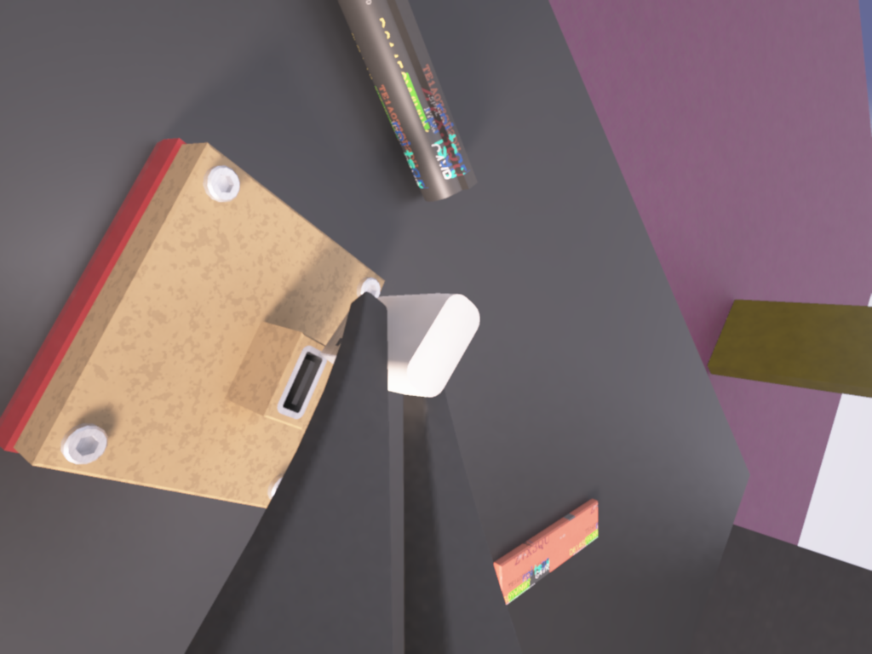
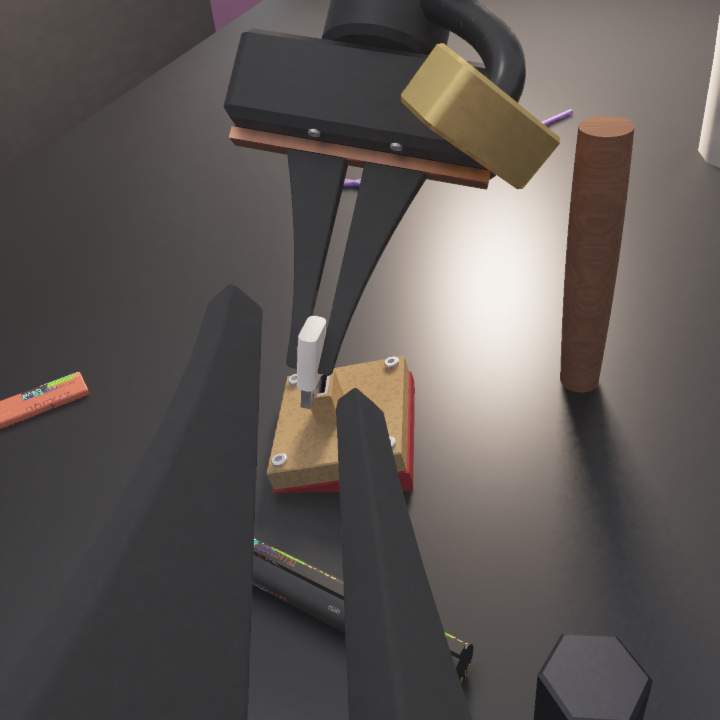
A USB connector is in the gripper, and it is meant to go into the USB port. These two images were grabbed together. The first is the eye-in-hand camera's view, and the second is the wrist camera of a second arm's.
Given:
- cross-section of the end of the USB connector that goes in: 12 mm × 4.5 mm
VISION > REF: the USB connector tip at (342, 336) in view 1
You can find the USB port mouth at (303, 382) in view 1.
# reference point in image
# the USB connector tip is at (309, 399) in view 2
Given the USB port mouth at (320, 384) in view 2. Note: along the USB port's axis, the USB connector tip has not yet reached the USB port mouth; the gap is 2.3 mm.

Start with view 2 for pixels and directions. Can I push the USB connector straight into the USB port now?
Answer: Not yet. Tilt the USB connector's back end 18° left and 7° away from the camera, pivoting on its leading end. Roll it 11° counterclockwise, as seen from its back end. Shift the USB connector 6.9 mm right and 10.3 mm away from the camera. Then guide it straight in.
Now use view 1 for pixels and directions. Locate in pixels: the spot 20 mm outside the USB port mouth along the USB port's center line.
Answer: (370, 406)
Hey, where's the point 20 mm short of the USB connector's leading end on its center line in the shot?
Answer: (388, 340)
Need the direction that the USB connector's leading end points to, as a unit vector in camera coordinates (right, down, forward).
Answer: [-0.57, -0.02, 0.82]
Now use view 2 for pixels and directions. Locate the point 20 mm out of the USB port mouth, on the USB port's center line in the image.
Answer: (306, 349)
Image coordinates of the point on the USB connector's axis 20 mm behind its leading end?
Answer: (311, 363)
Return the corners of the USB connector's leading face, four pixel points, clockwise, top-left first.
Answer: (308, 389), (318, 392), (310, 410), (300, 407)
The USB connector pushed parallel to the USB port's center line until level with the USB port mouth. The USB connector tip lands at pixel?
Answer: (311, 403)
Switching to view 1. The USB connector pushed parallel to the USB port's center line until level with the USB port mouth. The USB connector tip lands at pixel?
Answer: (335, 334)
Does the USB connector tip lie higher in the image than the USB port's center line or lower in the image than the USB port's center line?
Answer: higher
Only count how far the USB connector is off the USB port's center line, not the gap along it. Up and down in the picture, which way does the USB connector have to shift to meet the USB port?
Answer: Down
